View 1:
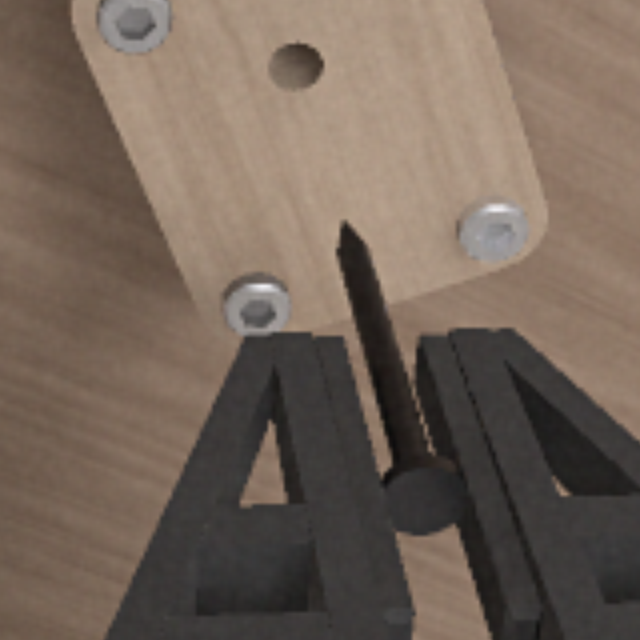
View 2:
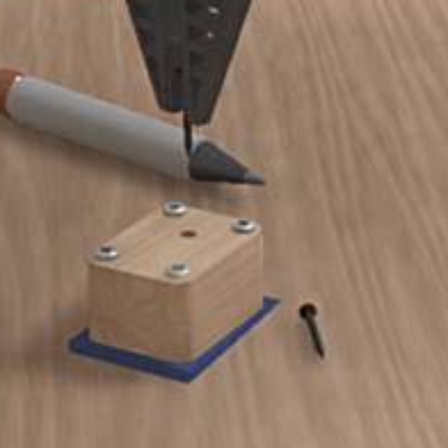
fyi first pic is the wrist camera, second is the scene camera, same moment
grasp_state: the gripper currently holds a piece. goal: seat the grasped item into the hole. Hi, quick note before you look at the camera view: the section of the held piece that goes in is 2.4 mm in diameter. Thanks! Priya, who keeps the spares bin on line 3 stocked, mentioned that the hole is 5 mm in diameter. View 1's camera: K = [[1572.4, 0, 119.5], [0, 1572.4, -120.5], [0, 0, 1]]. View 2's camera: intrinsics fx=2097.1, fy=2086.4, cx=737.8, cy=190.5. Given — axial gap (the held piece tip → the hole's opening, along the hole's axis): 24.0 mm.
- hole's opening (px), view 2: (187, 234)
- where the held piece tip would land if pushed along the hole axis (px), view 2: (190, 233)
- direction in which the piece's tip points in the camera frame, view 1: [-0.04, -0.41, 0.91]

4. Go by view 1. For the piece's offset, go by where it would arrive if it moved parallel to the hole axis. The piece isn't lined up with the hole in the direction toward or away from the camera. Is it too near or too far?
Too near
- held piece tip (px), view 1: (344, 221)

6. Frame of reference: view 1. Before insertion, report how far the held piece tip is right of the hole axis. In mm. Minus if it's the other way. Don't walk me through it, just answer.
+0.3
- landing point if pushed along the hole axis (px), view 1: (296, 57)
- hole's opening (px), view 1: (295, 67)
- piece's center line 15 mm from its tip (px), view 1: (383, 360)

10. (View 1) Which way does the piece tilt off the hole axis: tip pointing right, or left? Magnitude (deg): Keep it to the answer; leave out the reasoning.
0°
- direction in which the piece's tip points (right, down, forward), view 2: [-0.08, 0.91, 0.40]
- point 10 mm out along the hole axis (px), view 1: (313, 129)
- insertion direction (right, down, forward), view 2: [-0.08, 0.91, 0.40]
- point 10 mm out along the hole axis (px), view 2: (186, 203)
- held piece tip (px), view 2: (188, 157)
